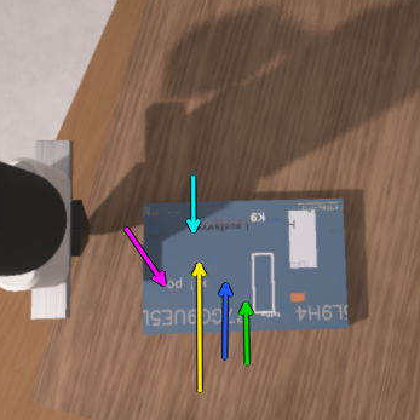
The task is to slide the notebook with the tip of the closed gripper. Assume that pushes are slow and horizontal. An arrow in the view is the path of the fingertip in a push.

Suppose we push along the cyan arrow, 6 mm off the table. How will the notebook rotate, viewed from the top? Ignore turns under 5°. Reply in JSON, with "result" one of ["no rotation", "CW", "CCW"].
{"result": "CCW"}
